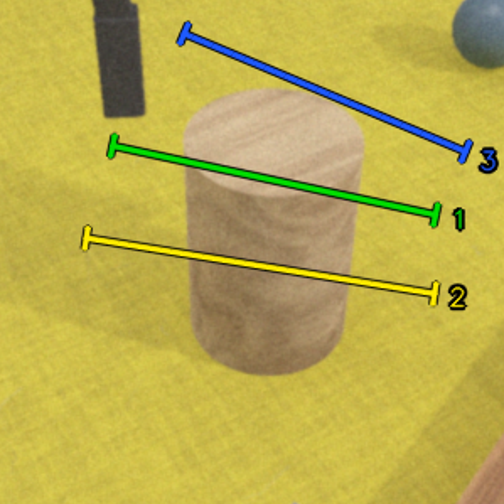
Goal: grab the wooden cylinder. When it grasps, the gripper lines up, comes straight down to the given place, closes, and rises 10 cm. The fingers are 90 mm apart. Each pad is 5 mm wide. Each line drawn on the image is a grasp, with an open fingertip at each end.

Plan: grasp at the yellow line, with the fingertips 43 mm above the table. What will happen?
A finger catches its edge, and pushes it aside.
